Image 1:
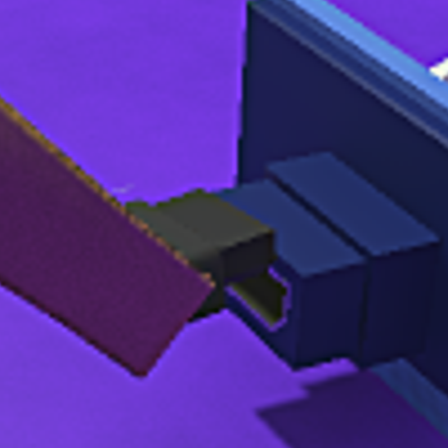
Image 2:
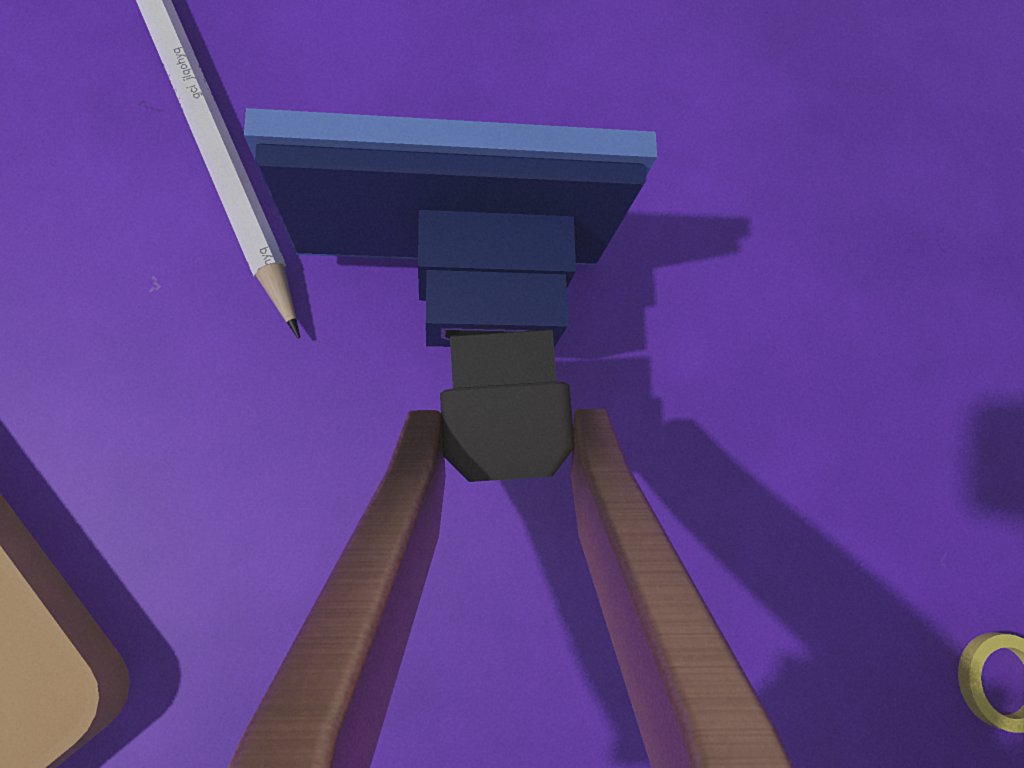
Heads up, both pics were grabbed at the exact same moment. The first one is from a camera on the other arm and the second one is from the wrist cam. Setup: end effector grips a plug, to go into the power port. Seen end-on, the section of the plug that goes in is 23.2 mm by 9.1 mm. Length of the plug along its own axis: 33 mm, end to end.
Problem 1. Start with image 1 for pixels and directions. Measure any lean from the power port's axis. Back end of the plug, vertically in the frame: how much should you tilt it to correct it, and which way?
6°, up
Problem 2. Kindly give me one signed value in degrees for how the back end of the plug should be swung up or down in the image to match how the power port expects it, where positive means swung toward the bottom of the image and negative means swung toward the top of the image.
-6°
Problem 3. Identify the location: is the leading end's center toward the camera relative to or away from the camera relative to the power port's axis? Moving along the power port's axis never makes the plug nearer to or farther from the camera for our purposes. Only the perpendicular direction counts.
toward
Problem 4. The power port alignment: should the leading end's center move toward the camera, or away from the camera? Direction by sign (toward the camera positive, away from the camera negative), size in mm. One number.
-7
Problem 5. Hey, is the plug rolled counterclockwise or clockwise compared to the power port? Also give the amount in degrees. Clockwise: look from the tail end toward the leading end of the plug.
counterclockwise, 6 degrees
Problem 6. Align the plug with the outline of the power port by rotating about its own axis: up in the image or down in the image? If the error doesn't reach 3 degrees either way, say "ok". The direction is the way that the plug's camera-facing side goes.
down
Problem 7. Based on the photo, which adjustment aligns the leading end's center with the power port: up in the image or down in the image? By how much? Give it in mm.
down, 9 mm
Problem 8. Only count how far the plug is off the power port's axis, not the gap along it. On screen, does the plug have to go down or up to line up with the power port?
Down
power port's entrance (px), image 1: (250,280)
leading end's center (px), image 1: (240,231)
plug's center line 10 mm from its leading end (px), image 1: (192,249)
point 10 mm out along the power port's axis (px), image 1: (201,292)
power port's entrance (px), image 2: (493,336)
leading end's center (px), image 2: (501,336)
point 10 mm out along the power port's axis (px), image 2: (494,376)
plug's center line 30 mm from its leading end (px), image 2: (509,466)
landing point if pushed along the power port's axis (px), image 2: (501,323)
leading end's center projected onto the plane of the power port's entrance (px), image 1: (256,228)
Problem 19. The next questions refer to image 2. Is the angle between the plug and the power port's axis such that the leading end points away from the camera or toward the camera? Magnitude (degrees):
toward, 6 degrees
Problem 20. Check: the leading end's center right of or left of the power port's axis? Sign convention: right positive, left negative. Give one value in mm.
2
